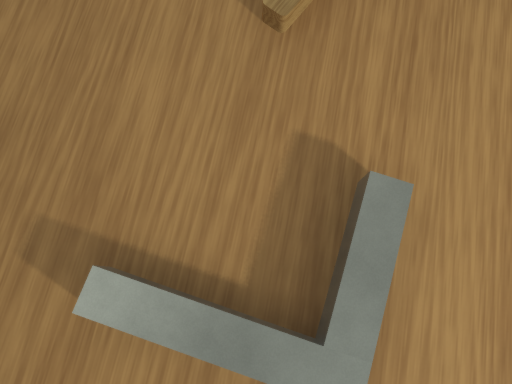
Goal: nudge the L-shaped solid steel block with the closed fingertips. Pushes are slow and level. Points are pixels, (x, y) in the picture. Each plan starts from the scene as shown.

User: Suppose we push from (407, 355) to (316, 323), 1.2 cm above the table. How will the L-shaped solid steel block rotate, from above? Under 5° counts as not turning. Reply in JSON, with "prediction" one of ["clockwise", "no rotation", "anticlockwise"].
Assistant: {"prediction": "no rotation"}

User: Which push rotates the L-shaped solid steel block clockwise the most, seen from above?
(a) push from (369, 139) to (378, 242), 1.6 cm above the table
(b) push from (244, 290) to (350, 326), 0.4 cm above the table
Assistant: (a)

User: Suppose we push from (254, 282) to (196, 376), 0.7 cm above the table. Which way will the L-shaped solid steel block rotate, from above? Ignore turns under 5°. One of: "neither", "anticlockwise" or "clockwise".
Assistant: anticlockwise
